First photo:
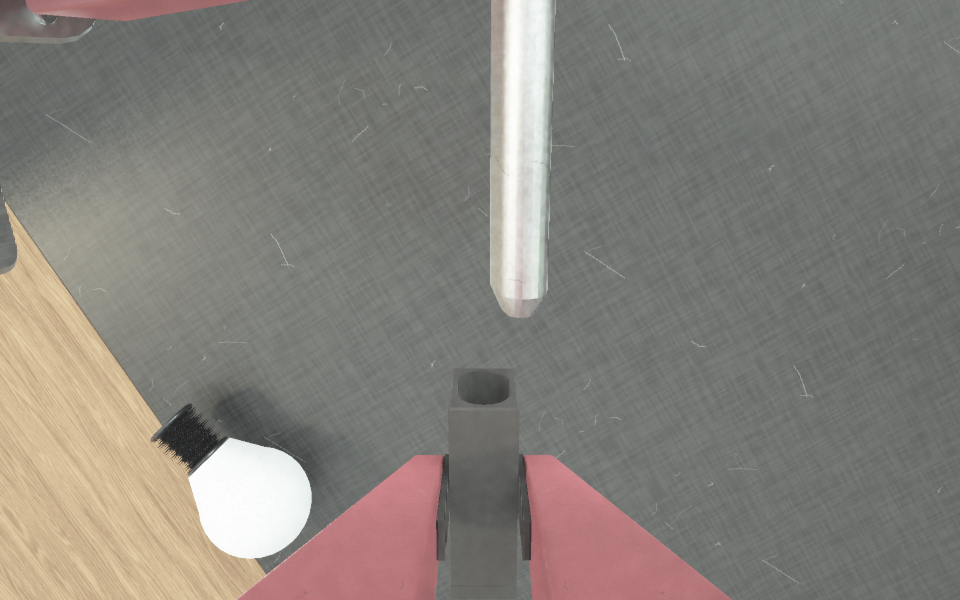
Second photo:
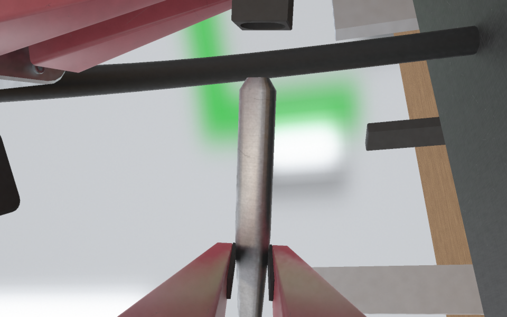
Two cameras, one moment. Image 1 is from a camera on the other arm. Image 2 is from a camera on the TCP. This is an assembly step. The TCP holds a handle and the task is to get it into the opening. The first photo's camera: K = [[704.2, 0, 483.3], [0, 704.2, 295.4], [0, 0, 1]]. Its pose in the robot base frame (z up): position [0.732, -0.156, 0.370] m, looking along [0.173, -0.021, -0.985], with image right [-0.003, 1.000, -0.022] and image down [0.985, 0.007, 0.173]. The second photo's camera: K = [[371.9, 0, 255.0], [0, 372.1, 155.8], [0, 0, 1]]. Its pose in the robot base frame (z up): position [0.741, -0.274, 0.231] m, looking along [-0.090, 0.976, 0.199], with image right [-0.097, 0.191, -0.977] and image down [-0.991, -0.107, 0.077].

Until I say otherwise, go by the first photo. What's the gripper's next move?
Turn the handle 15.6° clockwise, as seen from its tail end. Move the handle 0.0058 m left and 0.0018 m away from the camera. Then guide it straight in.

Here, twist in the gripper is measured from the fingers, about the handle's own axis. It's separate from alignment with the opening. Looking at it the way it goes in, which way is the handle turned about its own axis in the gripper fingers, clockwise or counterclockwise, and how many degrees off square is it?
27.4° counterclockwise

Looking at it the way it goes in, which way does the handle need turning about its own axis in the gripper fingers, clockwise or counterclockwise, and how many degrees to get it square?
27.4° clockwise
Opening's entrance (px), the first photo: (483, 386)
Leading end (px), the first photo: (517, 310)
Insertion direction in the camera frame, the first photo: [0.00, 0.95, 0.31]
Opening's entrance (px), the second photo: (262, 26)
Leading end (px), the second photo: (258, 78)
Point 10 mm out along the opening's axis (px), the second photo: (261, 59)
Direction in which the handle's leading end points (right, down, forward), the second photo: [0.03, -0.99, -0.12]
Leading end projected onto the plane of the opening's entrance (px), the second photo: (260, 30)
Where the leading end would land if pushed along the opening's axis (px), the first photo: (516, 391)
